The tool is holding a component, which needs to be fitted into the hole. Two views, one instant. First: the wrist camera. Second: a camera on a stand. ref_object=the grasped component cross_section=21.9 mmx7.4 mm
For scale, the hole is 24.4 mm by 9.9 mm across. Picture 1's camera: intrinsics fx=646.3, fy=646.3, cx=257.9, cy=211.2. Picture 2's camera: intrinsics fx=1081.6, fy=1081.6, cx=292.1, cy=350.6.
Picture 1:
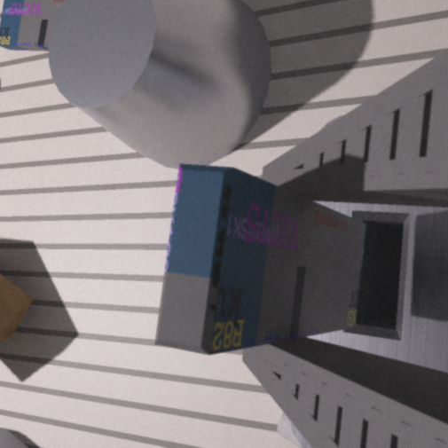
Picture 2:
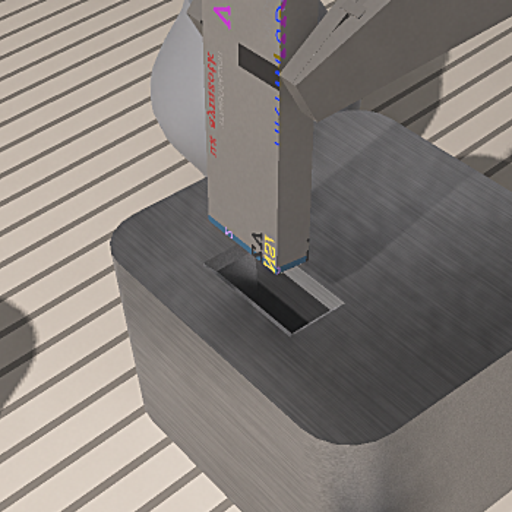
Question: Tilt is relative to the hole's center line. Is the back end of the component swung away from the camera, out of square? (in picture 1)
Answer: No
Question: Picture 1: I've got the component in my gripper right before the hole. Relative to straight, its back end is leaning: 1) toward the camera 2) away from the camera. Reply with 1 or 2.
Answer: 1
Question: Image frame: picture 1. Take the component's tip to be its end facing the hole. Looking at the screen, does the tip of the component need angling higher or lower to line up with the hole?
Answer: Higher
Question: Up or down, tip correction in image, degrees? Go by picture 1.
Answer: Up 2°
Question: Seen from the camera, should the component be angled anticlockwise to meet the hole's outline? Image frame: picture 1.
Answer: Yes
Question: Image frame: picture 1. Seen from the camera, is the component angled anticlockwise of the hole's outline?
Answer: No
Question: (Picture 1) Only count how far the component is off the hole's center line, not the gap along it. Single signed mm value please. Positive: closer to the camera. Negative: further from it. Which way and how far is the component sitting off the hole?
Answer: -2.8
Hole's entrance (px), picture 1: [376, 273]
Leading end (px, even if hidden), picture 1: [344, 273]
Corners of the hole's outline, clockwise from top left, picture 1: [359, 219], [401, 221], [393, 330], [351, 324]
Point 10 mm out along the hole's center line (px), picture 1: [360, 273]
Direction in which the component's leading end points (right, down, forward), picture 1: [0.39, 0.12, 0.92]
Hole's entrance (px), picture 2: [271, 282]
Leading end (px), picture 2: [257, 243]
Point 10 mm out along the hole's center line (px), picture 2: [269, 244]
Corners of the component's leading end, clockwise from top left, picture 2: [214, 224], [238, 215], [302, 263], [277, 274]
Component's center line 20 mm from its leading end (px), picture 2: [257, 151]
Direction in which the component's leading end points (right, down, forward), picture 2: [-0.02, 0.76, 0.64]
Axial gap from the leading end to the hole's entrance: 1.19 cm
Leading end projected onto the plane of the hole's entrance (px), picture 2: [261, 289]
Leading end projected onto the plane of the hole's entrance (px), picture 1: [364, 273]
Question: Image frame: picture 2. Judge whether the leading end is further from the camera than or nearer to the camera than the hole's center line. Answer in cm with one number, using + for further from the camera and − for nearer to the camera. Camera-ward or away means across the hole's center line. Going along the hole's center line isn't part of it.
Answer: -0.18
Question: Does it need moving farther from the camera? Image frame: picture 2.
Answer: Yes.
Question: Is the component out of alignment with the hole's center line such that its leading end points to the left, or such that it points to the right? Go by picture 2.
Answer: Left
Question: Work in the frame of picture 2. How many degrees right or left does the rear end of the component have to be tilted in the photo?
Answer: 4° left.
